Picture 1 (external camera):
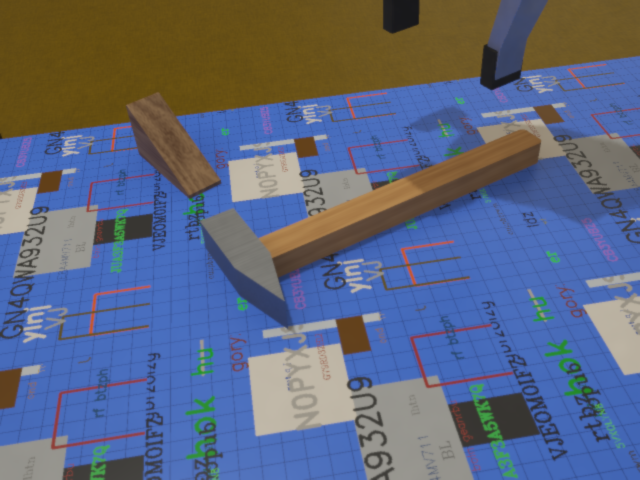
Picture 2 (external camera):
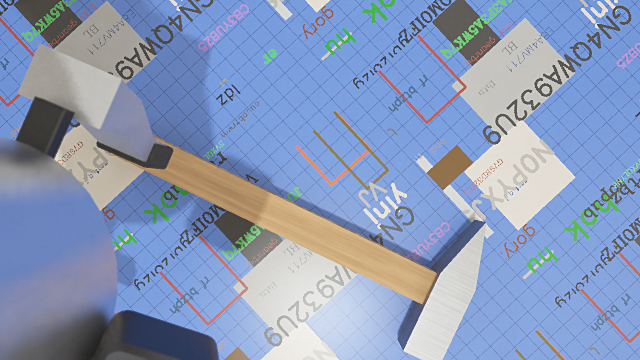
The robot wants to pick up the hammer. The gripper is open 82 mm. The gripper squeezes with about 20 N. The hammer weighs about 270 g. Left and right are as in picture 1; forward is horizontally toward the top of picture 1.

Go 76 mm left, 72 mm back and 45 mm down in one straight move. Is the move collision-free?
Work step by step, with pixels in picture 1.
Path of the gripper's tip: (447, 52) to (328, 185)
Height above the table: 71 mm to 26 mm
Nothing is in the way.
Answer: Yes.
